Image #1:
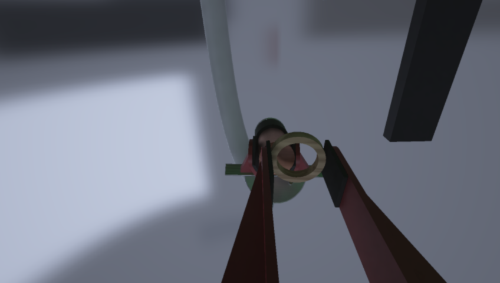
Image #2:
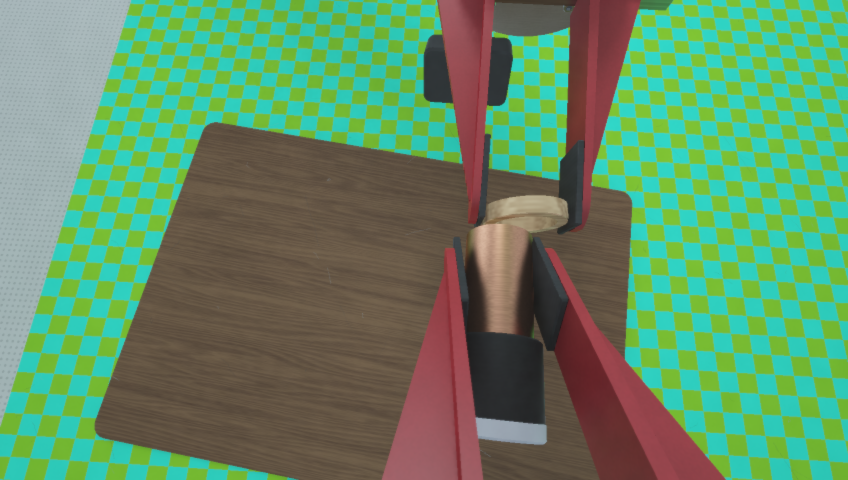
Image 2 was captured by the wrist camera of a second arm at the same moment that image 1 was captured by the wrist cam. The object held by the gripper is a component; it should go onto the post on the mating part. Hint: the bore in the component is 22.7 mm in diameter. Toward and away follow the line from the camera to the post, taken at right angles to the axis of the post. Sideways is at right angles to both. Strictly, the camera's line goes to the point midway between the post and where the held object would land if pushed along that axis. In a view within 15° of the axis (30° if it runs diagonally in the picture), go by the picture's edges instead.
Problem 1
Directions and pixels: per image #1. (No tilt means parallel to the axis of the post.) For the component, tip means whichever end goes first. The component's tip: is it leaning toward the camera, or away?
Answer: toward
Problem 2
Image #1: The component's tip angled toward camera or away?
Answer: toward
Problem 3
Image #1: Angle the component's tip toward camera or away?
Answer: away
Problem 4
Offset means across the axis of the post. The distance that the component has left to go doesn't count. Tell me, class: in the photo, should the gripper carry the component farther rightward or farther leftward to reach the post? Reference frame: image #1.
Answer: It should carry it farther leftward.
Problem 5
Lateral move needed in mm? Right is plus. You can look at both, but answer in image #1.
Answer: -11 mm
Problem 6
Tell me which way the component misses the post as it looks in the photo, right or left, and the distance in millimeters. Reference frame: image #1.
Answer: Right, 11 millimeters
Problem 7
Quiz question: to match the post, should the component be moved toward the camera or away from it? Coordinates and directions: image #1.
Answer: Away from it
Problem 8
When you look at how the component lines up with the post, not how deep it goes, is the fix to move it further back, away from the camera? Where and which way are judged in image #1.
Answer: Yes
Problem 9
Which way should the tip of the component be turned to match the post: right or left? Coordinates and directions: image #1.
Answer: Left
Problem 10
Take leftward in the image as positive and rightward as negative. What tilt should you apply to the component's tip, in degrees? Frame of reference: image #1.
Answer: 10°
